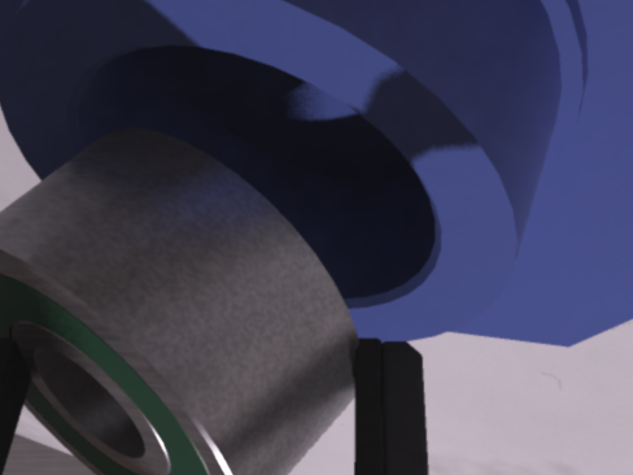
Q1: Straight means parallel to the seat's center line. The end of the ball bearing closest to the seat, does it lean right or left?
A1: It leans right.
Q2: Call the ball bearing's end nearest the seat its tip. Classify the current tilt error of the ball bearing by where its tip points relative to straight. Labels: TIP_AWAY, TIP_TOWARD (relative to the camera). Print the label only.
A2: TIP_AWAY
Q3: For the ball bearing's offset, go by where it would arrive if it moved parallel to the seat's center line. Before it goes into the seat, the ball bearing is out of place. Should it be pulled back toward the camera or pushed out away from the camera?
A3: Pulled back
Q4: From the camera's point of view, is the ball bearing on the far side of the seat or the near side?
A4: The far side
